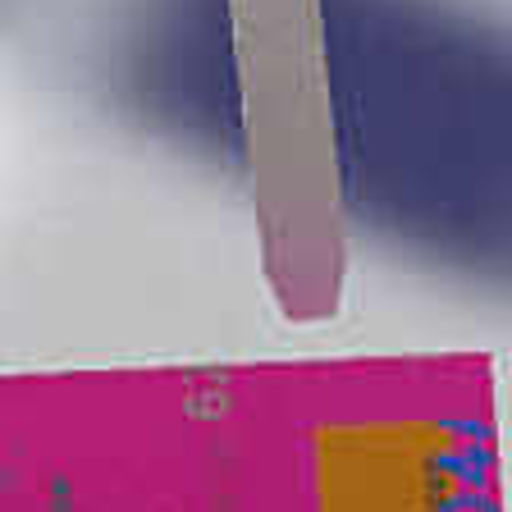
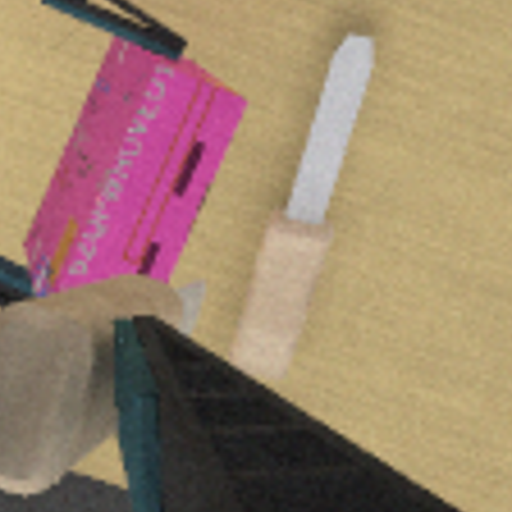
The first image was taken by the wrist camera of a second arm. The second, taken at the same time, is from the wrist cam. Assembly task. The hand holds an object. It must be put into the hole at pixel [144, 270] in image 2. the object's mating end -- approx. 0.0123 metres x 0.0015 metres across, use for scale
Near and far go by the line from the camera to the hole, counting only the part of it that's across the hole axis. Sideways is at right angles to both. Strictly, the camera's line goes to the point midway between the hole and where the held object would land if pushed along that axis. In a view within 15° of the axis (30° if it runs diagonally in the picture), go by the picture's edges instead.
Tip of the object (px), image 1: (311, 319)
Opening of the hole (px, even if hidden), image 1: (318, 381)
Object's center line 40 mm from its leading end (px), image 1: (278, 38)
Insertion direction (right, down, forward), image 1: [0.06, 0.98, -0.17]
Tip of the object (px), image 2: (199, 305)
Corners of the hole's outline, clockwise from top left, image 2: (150, 241), (161, 245), (137, 299), (126, 294)
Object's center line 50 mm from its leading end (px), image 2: (159, 326)
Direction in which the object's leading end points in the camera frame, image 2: [0.19, 0.09, 0.98]
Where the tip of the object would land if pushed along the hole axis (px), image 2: (189, 289)
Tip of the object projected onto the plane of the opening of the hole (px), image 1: (316, 395)

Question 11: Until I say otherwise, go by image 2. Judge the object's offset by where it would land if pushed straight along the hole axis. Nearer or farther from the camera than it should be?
farther

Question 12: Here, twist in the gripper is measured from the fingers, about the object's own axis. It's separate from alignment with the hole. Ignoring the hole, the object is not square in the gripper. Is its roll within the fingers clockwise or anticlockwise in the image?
Clockwise

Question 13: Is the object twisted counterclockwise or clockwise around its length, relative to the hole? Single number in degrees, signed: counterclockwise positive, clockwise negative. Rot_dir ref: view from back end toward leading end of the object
7

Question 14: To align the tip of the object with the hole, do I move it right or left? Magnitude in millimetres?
Left, 6.8 mm

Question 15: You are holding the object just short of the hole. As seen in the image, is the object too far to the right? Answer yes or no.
Yes

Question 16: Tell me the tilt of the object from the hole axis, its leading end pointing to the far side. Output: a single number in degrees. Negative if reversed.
22

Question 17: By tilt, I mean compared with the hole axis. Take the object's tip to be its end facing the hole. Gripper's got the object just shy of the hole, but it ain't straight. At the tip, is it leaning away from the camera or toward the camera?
Away

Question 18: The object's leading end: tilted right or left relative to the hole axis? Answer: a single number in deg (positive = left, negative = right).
-10

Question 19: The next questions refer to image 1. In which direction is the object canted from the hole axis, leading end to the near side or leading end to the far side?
Far side
